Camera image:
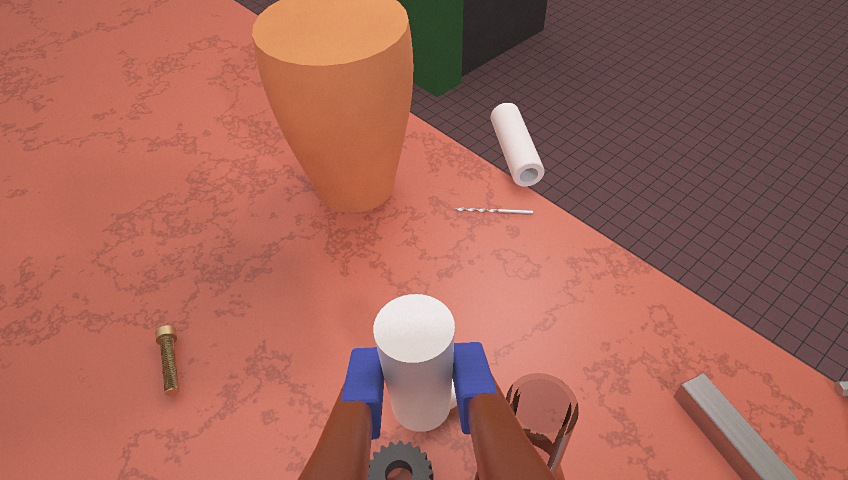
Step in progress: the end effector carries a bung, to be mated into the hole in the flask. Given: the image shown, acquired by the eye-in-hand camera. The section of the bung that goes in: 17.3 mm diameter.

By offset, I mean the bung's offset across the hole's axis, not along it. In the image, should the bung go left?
No
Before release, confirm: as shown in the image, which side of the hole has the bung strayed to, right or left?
Left
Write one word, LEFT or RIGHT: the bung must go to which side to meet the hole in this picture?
RIGHT
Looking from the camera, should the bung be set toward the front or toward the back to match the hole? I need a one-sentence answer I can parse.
It should be set toward the back.
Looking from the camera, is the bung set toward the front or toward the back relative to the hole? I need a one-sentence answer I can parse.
It is set toward the front.
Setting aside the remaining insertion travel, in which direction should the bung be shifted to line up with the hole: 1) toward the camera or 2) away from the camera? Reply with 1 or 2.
2
